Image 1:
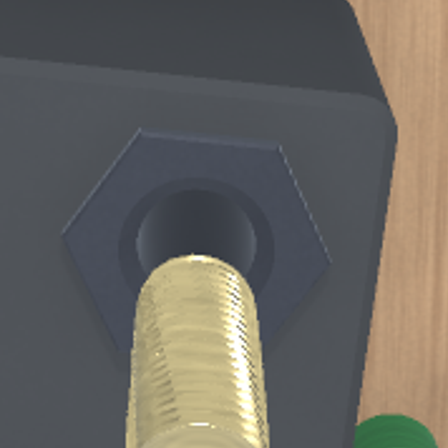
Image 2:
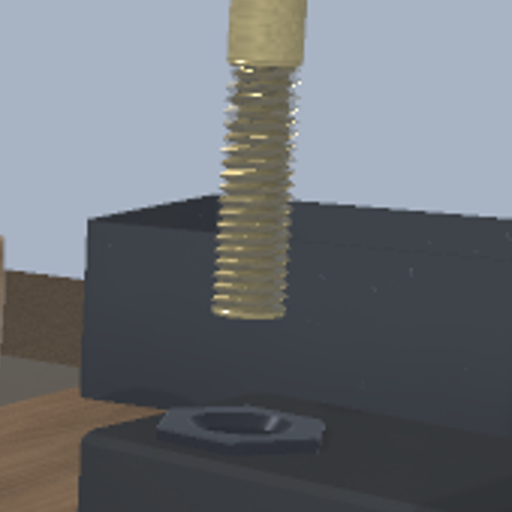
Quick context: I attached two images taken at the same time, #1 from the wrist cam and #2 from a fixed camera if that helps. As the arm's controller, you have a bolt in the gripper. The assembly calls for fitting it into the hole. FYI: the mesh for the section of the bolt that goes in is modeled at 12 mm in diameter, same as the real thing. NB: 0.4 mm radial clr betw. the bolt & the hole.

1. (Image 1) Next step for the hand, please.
It's lined up and straight, so push it straight in.
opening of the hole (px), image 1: [196, 251]
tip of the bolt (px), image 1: [195, 308]
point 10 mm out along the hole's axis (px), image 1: [196, 284]
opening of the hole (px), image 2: [241, 423]
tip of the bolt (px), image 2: [248, 313]
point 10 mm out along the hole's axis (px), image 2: [245, 361]
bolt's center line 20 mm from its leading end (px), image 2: [256, 185]
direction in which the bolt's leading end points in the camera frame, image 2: [-0.03, 0.96, 0.27]
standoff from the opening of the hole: 17.7 mm
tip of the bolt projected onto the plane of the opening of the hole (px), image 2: [240, 423]
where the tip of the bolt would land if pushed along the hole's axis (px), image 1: [196, 249]
